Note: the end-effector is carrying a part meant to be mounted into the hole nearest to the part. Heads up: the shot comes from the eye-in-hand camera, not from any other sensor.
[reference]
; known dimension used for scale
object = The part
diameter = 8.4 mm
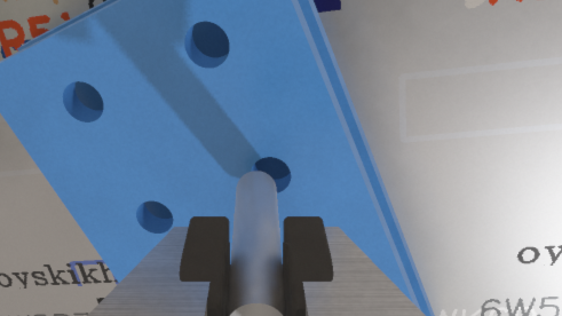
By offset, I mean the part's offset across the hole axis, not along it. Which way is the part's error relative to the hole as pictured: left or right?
Left

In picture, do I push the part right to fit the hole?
Yes

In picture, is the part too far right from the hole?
No

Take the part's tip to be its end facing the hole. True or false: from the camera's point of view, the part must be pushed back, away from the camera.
False

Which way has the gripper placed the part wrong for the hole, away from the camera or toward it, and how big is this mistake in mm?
Away from the camera, 1 mm.

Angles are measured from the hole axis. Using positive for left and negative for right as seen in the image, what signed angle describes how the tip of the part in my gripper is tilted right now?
6°

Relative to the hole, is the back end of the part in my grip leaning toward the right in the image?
Yes

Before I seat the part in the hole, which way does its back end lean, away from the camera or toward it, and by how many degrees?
Toward the camera, by 9 degrees.

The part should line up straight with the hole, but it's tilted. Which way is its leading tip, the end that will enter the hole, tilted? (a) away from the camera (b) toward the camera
a
